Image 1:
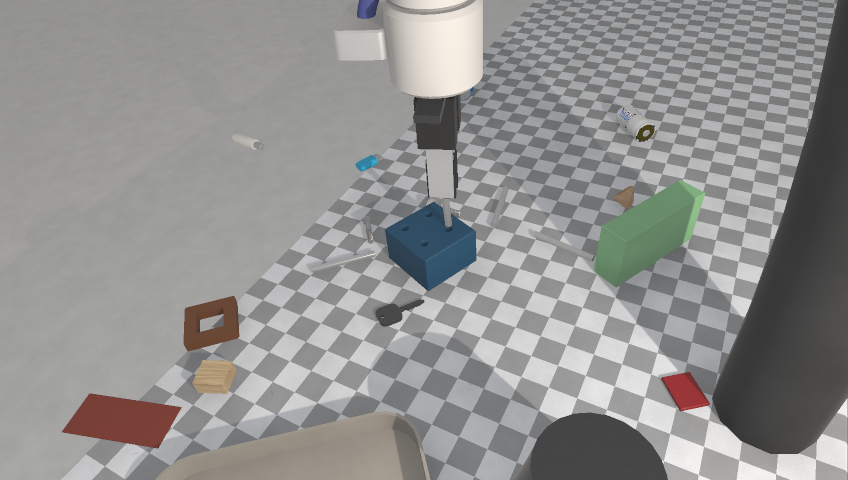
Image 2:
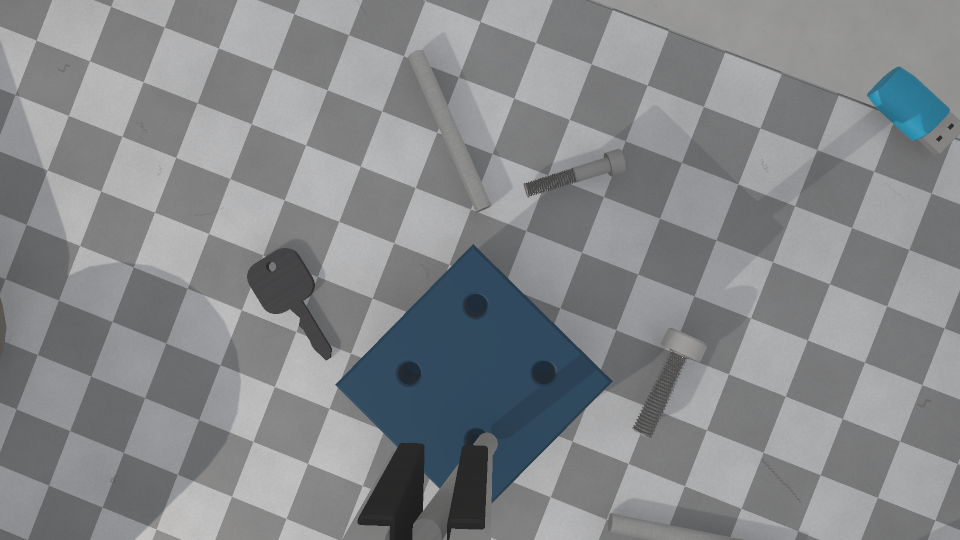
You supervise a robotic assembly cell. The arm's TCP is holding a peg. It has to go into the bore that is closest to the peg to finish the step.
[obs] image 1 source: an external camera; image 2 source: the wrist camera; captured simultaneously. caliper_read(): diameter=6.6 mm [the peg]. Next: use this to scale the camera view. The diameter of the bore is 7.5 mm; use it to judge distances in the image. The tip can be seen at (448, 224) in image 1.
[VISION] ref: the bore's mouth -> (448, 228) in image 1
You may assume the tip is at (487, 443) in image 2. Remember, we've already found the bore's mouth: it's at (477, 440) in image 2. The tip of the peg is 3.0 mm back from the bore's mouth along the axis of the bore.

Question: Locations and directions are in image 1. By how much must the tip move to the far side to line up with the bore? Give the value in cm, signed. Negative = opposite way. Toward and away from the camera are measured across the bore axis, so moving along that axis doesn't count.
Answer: -0.33
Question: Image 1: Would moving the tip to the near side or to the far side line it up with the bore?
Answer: Near side
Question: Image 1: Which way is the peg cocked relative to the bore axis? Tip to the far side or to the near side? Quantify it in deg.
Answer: Far side, 10 deg
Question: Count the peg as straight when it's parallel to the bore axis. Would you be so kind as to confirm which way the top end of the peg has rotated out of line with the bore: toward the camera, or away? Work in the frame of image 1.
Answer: Toward
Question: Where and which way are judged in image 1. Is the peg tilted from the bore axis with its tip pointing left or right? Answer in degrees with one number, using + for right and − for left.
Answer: 2
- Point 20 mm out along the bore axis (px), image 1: (447, 212)
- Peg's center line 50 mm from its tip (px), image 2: (445, 505)
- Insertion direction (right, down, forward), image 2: [0.02, 0.00, 1.00]
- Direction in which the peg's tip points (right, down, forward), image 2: [0.19, 0.03, 0.98]
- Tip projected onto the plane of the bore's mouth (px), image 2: (487, 440)
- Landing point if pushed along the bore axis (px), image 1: (448, 226)
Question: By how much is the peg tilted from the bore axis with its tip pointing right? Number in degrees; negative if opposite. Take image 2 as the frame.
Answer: 10
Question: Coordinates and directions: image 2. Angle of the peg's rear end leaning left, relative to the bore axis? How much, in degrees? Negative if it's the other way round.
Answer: 10
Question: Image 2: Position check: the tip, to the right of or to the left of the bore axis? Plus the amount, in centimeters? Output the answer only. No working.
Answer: Right, 0.33 cm
